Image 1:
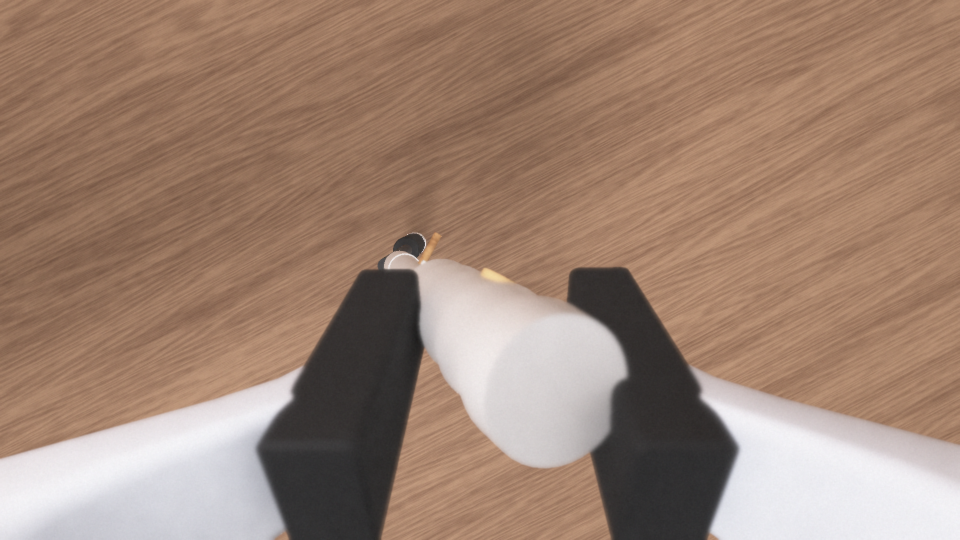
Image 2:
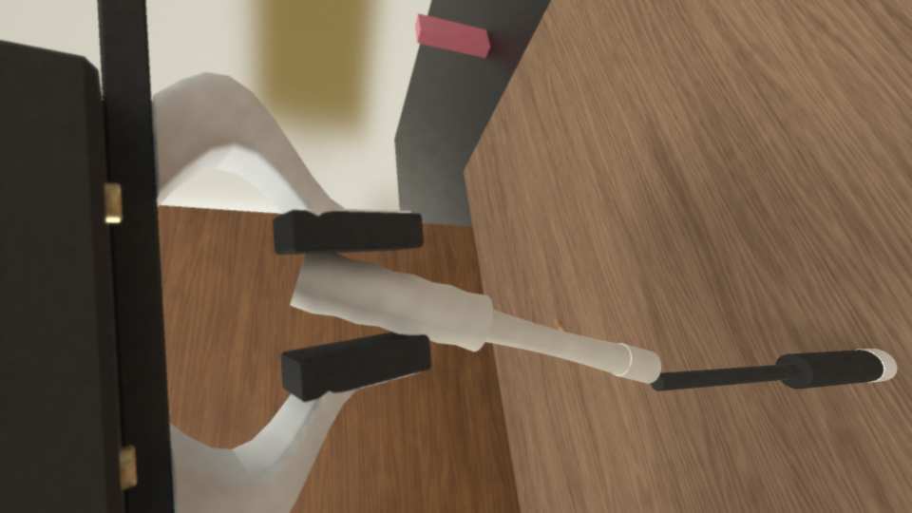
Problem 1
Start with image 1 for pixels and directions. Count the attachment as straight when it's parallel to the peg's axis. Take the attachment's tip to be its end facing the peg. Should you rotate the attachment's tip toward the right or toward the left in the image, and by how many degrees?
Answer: Toward the right, 14°

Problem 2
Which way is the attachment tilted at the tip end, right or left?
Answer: Left

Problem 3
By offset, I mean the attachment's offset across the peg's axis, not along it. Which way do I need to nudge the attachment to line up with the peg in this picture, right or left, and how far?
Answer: Left, 4.6 mm

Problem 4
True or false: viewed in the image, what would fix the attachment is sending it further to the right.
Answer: False

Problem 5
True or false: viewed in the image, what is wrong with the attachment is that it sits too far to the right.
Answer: True
